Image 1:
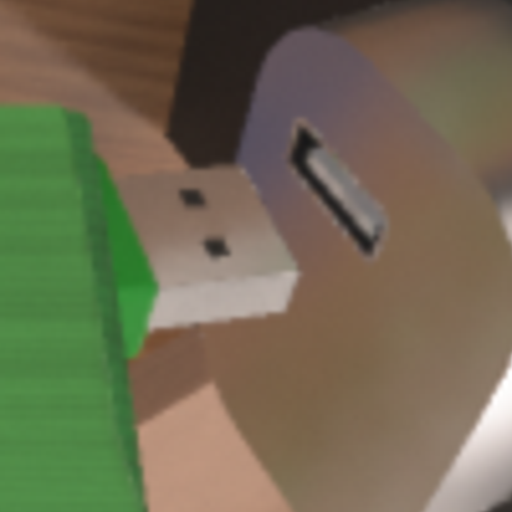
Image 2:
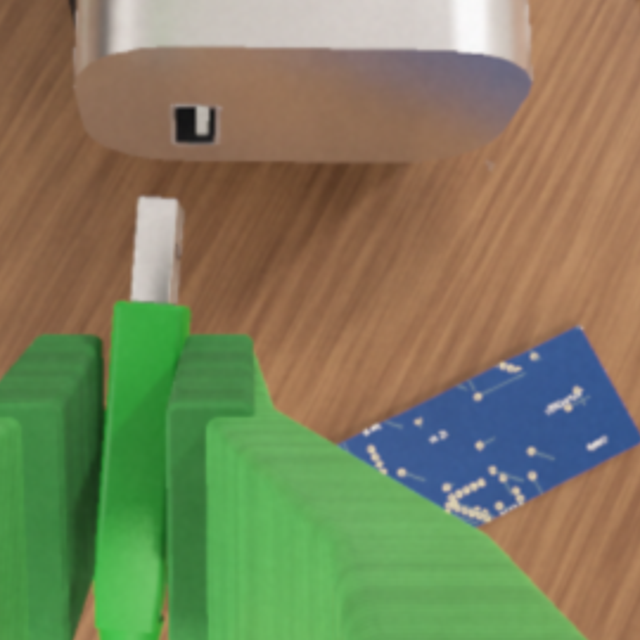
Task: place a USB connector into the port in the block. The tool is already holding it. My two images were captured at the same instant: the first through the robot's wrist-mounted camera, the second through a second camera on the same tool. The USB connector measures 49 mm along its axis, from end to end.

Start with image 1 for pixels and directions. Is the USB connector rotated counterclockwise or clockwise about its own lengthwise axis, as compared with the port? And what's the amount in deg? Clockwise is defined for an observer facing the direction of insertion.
Counterclockwise, 2°
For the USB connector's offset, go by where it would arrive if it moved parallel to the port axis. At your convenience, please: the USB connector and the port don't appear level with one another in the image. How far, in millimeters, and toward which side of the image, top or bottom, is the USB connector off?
Toward the bottom, 1.5 mm
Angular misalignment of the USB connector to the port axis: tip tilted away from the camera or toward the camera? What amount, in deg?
Toward, 3°
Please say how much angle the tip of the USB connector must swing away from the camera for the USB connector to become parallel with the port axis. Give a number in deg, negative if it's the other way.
3
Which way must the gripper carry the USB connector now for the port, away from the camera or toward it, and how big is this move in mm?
Away from the camera, 5.6 mm.
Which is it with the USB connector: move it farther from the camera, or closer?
Move it farther from the camera, 5.6 mm.
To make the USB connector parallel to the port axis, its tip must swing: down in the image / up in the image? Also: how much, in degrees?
Up, 12°
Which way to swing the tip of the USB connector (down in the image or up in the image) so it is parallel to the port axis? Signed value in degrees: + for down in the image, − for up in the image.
-12
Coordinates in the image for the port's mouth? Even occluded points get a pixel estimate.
(335, 189)
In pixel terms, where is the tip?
(264, 236)
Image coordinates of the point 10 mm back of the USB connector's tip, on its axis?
(145, 249)
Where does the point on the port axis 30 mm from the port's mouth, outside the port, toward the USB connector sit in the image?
(22, 302)
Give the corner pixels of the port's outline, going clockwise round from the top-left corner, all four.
(300, 120), (386, 219), (370, 259), (288, 161)
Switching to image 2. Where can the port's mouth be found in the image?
(195, 125)
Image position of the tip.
(162, 203)
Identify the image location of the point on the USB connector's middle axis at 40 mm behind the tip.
(136, 540)
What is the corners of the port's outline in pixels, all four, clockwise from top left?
(174, 106), (216, 107), (214, 143), (176, 143)
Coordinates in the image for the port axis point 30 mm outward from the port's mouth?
(193, 364)
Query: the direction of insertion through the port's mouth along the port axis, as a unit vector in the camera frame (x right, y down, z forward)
[0.00, -0.98, 0.22]
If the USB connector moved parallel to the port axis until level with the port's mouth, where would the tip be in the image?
(163, 112)
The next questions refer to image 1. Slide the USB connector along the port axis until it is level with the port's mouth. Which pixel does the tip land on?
(376, 192)
